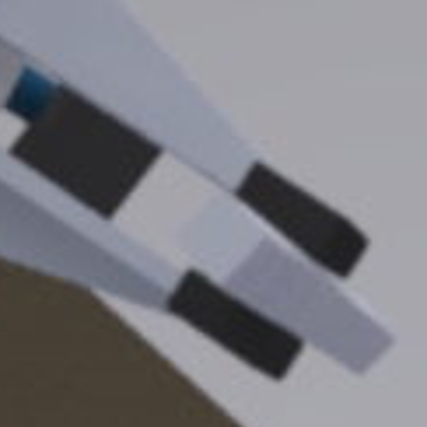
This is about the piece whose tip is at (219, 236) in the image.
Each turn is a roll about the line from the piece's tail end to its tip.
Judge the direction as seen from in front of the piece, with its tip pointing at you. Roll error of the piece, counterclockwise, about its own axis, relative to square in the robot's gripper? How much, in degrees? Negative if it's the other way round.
-12
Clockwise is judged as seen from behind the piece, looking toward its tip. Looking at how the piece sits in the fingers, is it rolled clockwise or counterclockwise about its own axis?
Counterclockwise
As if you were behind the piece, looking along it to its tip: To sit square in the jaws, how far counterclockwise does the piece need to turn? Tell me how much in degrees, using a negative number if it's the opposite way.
-12
